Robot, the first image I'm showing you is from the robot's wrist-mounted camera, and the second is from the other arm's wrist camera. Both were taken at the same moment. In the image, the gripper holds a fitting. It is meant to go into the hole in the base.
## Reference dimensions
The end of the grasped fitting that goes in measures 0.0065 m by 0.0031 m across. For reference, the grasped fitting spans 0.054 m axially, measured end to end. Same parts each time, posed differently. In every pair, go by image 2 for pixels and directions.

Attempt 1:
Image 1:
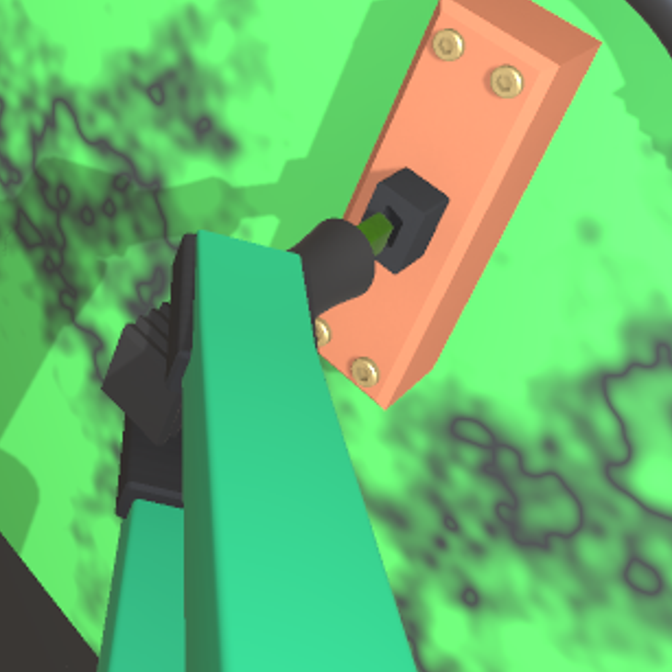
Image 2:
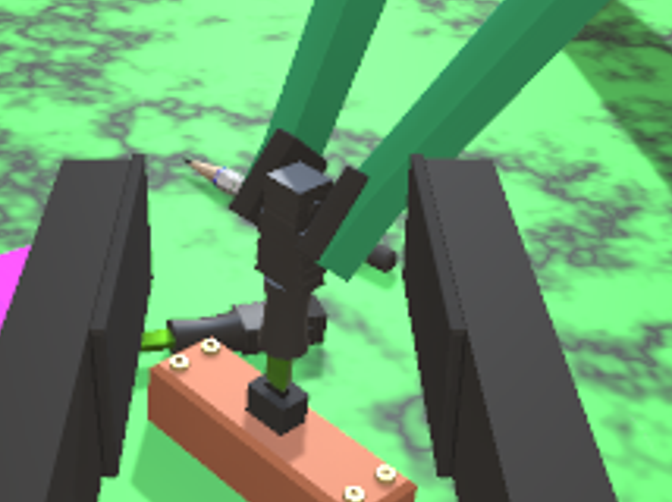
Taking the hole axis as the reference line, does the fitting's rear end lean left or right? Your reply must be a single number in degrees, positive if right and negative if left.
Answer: 0
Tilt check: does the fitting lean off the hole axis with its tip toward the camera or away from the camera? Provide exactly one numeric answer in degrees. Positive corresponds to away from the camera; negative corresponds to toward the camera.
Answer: 0
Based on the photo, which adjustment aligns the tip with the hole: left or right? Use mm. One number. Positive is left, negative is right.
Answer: 0.0
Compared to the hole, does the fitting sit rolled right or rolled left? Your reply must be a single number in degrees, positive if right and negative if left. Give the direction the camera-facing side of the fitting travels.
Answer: 0

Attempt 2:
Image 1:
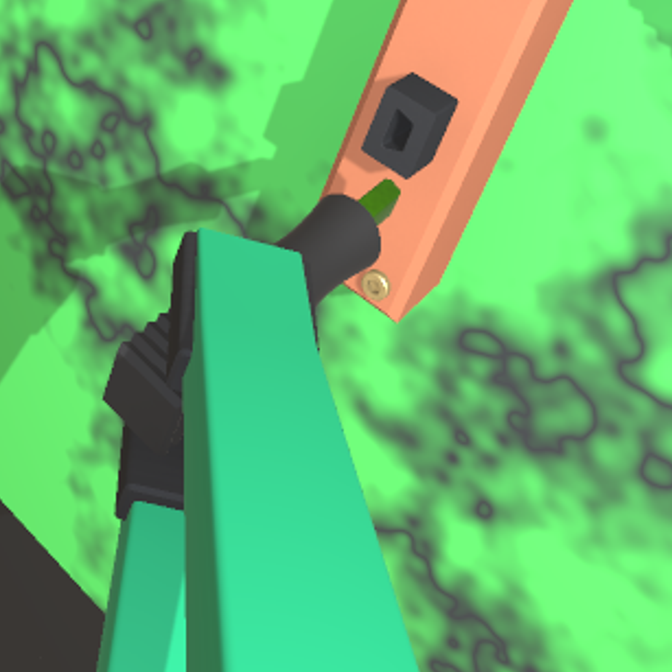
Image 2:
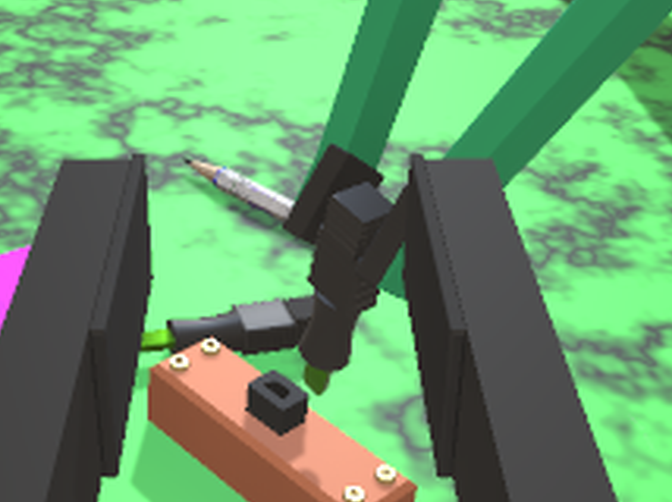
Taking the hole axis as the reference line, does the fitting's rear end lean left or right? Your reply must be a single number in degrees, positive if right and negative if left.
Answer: 6
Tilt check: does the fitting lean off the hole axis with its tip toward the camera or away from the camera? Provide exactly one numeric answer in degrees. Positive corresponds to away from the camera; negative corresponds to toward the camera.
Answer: 8
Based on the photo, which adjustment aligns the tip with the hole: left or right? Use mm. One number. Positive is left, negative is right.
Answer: 8.3
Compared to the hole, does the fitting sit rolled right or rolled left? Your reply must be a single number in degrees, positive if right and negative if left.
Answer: -4
